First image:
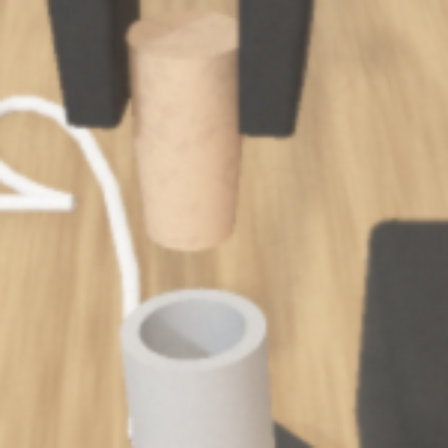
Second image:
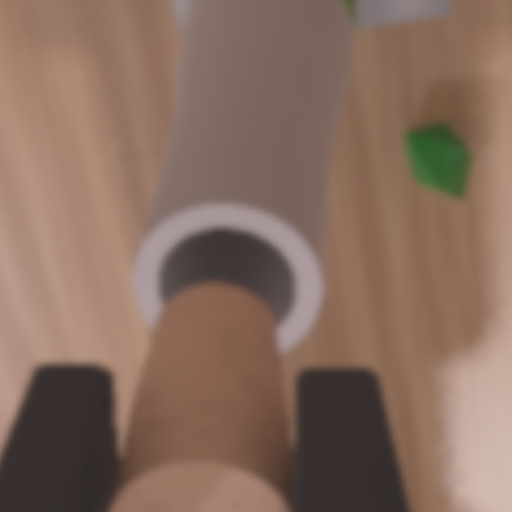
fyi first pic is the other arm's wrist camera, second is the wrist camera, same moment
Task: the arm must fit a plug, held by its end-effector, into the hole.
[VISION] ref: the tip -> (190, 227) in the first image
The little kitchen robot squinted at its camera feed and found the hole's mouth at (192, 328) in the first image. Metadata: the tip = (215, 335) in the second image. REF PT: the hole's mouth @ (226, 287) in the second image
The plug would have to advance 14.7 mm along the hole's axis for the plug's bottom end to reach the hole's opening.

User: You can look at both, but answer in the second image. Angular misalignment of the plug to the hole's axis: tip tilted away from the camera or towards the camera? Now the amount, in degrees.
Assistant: Away, 1°
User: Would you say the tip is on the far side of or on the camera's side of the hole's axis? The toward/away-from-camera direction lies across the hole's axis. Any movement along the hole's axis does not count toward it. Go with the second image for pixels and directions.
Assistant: Camera's side
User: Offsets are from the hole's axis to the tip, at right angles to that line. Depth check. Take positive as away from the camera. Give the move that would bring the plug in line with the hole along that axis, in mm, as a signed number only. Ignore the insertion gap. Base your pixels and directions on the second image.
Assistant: +4
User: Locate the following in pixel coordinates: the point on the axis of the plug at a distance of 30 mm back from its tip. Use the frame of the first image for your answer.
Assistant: (186, 34)
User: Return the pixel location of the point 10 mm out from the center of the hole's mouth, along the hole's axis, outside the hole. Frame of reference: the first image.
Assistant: (187, 269)
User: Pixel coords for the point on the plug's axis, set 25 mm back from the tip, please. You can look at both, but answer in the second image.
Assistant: (203, 496)
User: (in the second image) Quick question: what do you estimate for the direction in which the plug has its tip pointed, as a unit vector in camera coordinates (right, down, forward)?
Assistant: [0.07, -0.52, 0.85]
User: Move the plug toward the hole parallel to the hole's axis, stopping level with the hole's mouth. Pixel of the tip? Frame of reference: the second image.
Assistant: (229, 259)
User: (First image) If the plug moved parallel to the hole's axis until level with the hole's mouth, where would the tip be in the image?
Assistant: (198, 314)
